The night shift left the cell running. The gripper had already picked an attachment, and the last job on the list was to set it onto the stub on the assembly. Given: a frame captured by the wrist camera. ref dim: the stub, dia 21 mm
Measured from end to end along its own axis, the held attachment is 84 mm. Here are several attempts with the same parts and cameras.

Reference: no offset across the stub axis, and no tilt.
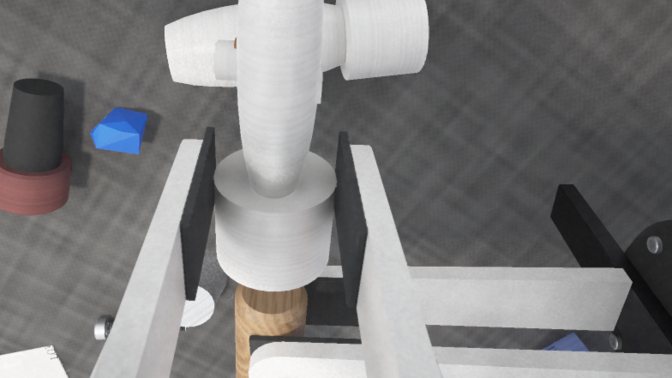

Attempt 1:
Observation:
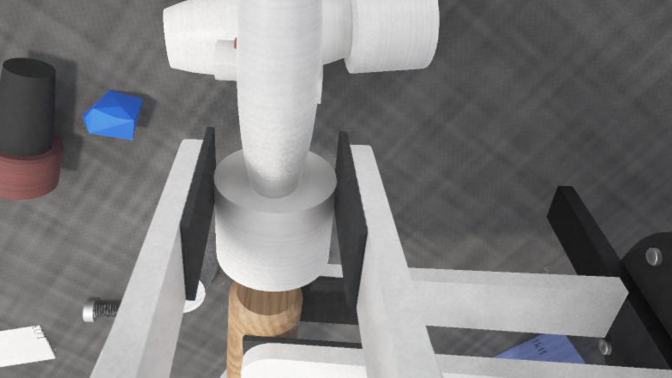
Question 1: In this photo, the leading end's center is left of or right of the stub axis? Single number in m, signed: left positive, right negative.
-0.0007
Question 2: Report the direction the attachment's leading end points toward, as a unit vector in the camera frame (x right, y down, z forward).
[-0.02, 0.86, 0.51]

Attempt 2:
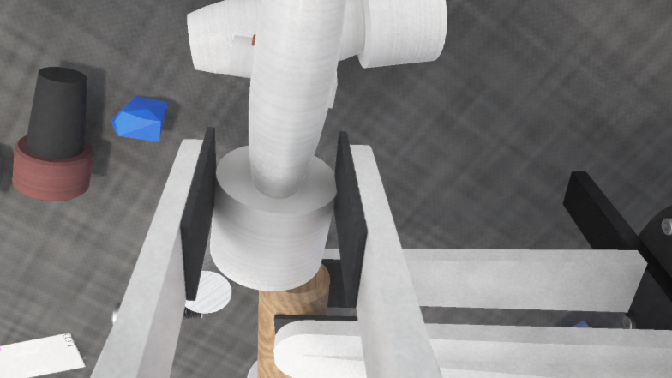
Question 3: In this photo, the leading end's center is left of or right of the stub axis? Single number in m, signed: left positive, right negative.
0.0084
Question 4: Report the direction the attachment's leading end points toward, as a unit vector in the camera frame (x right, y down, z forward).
[-0.11, 0.85, 0.51]

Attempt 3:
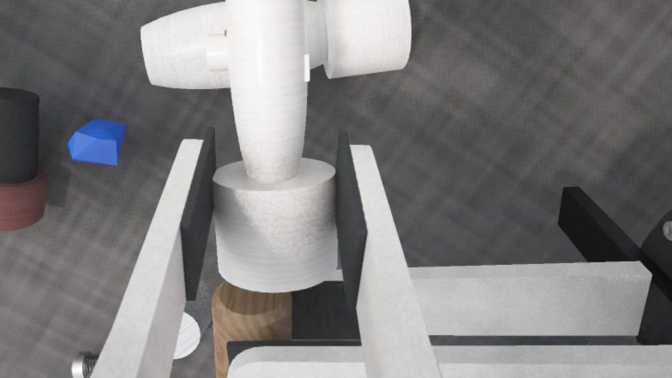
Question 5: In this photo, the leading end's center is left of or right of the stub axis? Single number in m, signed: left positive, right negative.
-0.0068
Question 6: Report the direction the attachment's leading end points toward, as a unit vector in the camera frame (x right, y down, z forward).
[0.05, 0.97, 0.22]

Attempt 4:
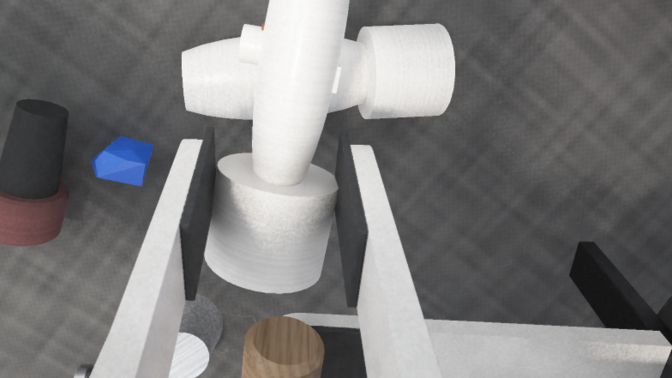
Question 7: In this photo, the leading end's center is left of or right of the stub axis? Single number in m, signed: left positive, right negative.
0.0080
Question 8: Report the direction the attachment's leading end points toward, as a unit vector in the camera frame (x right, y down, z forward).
[-0.16, 0.95, 0.27]
